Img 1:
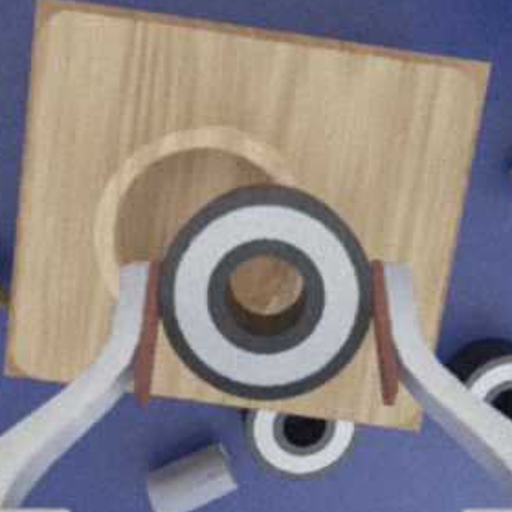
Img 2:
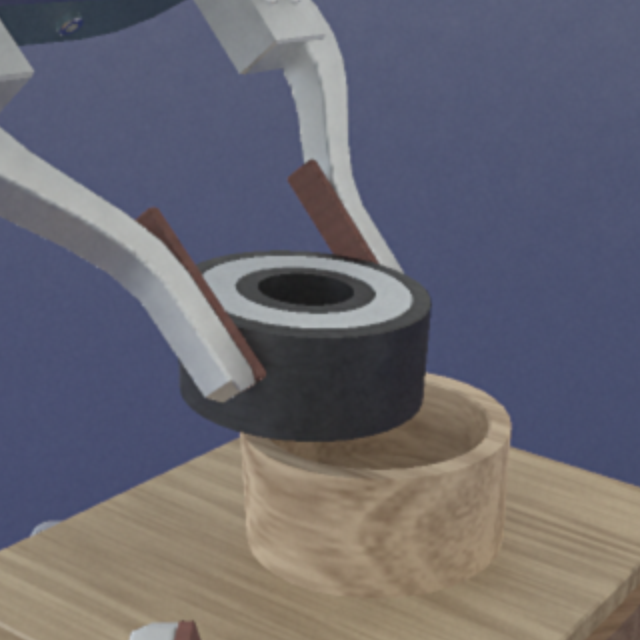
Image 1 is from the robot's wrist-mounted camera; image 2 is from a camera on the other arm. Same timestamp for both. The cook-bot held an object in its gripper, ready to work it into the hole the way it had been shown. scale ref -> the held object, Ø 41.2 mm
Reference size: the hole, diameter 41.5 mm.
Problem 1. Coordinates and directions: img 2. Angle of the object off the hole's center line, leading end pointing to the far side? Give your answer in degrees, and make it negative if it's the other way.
1
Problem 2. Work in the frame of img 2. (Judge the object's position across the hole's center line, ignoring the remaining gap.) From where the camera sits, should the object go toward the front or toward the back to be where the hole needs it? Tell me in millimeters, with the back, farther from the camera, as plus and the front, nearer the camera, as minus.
+8.7 mm
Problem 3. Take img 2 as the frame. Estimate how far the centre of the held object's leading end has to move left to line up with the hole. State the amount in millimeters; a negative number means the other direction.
-12.8
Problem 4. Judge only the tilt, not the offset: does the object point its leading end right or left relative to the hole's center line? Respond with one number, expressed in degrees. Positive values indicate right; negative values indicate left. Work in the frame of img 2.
-3
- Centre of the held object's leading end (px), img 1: x=266, y=278
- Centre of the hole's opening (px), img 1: x=204, y=239
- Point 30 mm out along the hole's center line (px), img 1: x=189, y=272
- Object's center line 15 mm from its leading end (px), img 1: x=266, y=294
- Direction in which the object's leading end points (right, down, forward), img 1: [0.01, -0.11, 0.99]
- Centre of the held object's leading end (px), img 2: x=303, y=388
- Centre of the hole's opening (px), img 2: x=377, y=418
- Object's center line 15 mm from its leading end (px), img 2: x=306, y=304
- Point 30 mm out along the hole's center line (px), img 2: x=377, y=256
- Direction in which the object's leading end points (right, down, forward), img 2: [-0.12, 0.85, 0.52]
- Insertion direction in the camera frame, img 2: [-0.06, 0.86, 0.51]
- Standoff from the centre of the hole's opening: 9.5 mm
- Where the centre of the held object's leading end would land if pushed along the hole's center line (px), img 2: x=305, y=438
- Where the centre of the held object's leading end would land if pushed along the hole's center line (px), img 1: x=266, y=268
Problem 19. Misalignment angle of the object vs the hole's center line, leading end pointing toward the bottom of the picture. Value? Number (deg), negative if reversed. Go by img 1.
3
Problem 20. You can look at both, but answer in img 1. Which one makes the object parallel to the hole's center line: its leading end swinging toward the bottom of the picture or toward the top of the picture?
Up
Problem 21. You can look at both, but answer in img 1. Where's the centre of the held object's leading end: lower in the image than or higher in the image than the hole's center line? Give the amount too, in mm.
Lower, 6.6 mm
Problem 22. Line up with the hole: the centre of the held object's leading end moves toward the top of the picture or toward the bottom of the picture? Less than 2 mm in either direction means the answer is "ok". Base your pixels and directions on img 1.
Up
